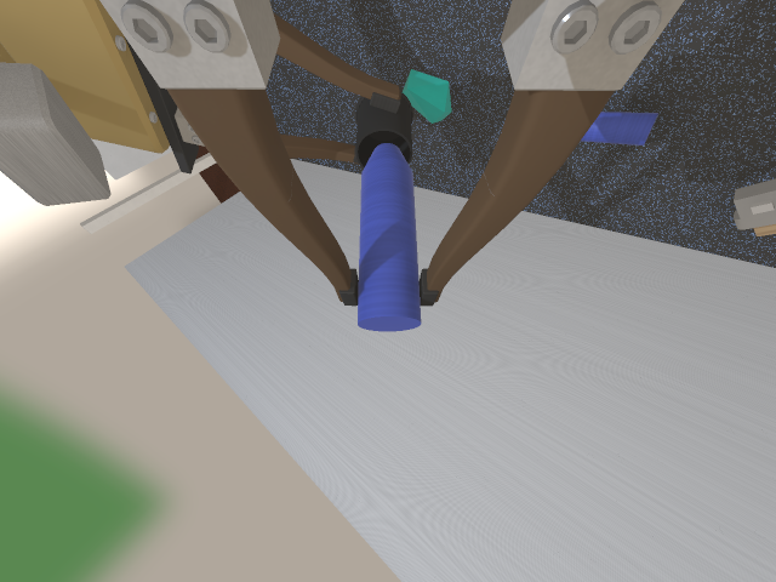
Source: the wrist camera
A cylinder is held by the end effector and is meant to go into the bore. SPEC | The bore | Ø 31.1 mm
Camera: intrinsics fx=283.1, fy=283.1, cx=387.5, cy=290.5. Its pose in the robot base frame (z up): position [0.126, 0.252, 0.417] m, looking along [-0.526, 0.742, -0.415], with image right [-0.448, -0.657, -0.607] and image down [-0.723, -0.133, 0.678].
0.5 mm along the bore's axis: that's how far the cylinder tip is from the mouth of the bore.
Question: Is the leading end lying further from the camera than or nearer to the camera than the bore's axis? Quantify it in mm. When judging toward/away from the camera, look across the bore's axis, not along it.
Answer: 0 mm
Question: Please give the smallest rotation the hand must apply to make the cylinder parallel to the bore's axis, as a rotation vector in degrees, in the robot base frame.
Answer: [0, 2, 1]
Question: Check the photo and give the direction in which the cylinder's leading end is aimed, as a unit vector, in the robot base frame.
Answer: [0.50, 0.39, -0.77]
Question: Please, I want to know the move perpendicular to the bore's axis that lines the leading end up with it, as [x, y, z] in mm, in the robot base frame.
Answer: [0.5, 1.3, 1.0]
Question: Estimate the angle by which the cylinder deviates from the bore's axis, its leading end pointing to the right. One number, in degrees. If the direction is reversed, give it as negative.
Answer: -1
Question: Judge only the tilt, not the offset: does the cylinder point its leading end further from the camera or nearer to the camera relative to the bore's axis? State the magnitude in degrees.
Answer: nearer, 2 degrees
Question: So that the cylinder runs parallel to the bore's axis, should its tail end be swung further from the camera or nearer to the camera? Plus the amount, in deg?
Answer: nearer, 2 degrees
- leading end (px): (386, 154)
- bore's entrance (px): (384, 154)
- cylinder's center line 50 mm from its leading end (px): (387, 226)
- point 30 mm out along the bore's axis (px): (383, 194)
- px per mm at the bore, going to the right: 1.7
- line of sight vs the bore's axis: 41 degrees
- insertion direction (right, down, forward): [0.00, -0.92, 0.39]
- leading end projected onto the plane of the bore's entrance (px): (386, 154)
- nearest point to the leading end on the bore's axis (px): (384, 155)
